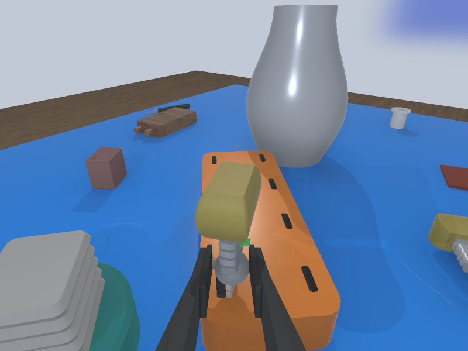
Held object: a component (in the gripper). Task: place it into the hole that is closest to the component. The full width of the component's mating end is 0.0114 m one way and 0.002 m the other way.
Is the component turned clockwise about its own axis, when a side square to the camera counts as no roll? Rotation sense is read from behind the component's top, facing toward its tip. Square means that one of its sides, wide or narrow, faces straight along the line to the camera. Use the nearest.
Yes
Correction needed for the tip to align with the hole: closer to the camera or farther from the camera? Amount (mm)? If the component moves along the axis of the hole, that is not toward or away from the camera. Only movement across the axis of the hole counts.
Farther, 1.5 mm
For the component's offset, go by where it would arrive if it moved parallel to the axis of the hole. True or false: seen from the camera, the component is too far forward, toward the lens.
True
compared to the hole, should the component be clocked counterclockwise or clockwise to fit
counterclockwise
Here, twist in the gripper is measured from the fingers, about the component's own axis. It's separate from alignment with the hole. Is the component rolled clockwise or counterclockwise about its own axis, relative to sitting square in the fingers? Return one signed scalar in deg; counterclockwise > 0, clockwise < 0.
-13
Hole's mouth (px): (220, 284)
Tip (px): (232, 286)
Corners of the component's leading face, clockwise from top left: (232, 275), (237, 276), (231, 298), (226, 297)
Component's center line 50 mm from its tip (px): (231, 177)
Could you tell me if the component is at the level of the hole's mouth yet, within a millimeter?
Yes
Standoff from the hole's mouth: 0.1 mm
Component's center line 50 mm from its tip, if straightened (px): (231, 177)
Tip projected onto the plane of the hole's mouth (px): (232, 286)
